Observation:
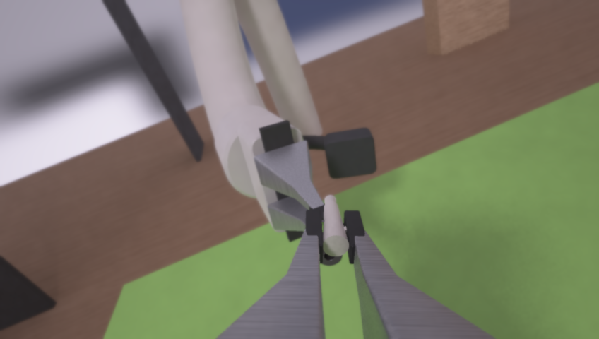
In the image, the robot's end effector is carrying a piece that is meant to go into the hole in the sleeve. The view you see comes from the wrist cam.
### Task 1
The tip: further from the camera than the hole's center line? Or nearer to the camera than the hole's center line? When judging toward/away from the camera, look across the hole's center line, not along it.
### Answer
Nearer

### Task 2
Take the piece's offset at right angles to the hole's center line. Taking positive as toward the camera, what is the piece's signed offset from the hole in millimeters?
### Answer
+31 mm

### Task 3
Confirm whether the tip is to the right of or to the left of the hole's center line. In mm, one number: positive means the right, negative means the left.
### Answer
+3

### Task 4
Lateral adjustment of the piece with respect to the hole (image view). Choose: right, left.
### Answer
Left
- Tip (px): (330, 199)
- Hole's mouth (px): (329, 256)
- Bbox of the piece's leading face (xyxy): [324, 194, 335, 204]
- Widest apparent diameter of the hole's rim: 10 px
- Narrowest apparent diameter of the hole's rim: 8 px
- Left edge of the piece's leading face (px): (324, 200)
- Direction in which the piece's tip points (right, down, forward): [0.03, -0.42, 0.91]
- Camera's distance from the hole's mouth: 13.6 cm
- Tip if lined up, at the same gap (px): (329, 263)
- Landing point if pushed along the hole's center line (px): (329, 194)
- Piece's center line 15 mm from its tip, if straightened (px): (332, 222)
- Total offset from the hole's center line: 31 mm
